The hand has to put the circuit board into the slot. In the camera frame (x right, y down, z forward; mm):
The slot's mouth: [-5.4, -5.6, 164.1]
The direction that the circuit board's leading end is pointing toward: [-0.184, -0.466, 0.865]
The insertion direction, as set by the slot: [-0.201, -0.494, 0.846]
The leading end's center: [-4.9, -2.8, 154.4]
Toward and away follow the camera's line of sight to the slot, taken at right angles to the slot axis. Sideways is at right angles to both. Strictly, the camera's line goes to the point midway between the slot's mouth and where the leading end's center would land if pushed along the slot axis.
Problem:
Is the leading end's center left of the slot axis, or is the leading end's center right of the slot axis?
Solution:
Left
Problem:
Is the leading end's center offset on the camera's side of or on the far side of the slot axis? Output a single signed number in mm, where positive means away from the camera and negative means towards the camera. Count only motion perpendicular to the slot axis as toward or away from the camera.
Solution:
-2.8
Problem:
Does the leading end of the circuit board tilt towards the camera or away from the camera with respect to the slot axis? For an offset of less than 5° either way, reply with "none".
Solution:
none
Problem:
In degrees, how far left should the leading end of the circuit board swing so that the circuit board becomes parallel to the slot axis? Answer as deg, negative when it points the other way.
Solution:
0
